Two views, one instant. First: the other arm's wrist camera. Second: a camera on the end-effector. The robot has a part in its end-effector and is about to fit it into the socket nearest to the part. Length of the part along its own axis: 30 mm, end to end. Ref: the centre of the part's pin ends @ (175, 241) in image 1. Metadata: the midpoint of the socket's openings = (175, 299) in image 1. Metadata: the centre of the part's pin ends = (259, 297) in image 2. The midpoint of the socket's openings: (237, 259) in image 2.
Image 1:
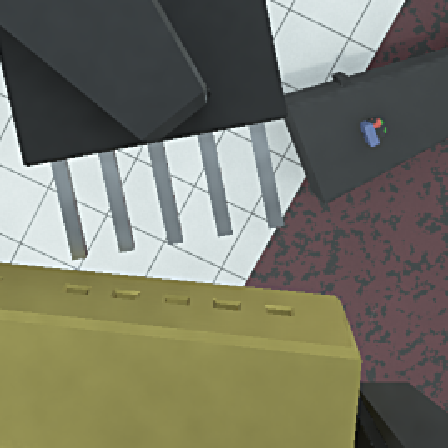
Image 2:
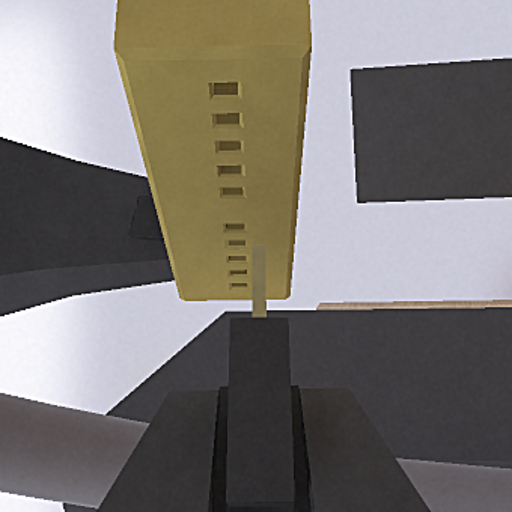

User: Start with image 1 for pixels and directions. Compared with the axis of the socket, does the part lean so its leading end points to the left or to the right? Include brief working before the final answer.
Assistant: Leading end at (175, 241)
10 mm back along its center line: (156, 147)
If it were straight, that would be at (182, 146)
The difference has a component of 25.6 px to the left
At about 9.98 px/mm, that's 25.6 / 9.98 = 2.6 mm
Its tail end leans asin(2.6 / 10) = 15° that way, so its leading end points to the right
Answer: Right
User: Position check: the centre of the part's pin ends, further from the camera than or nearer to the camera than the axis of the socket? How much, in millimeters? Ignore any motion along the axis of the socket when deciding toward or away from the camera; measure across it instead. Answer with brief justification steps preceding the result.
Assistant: Image 1: leading end at (175, 241), socket at (175, 299)
Image 2: leading end at (259, 297), socket at (237, 259)
Let g be the gap along the axis, d the offset away from image 1's camera, and s the offset to the right in image 1
s ≈ -0.4 mm
In image 1 it looks 5.8 mm out along the axis: 0.95 g + 0.32 d = 5.8
In image 2 it looks 2.7 mm across the axis (right is positive): 1.0 d + 0.06 s = 2.7
Solving: g = 5.2 mm, d = 2.7 mm
Answer: 2.7 mm further
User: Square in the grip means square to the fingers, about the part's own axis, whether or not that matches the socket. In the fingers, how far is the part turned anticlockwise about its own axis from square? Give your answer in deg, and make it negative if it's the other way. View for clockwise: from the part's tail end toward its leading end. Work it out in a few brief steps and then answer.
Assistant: Across its leading end, its midline runs from (73, 258) to (283, 224)
Square in the fingers, that would run from (73, 258) to (283, 224)
So it's rolled about 0°
Answer: 0
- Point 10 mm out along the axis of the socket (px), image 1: (182, 202)
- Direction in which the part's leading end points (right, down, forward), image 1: [0.22, 0.97, 0.11]
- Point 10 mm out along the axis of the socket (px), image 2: (237, 336)
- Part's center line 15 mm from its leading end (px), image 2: (260, 411)
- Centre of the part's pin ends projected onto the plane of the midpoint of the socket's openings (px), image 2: (258, 258)
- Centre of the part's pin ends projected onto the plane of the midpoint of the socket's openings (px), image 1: (172, 290)
